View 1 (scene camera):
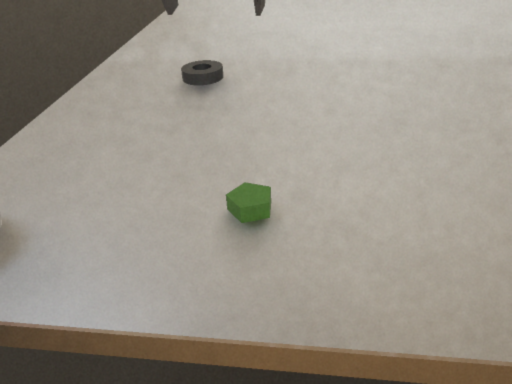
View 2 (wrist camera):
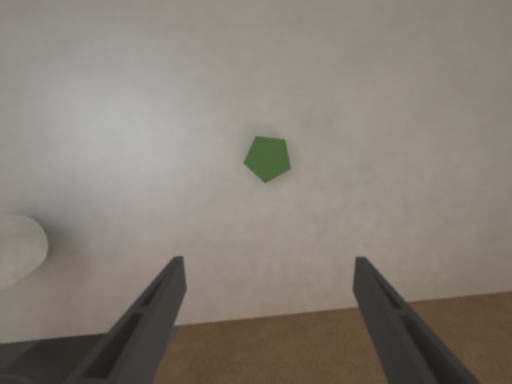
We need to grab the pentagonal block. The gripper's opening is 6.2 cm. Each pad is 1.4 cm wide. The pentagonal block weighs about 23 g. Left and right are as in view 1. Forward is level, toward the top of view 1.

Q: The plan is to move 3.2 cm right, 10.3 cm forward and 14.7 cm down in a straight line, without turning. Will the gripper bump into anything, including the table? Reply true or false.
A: false
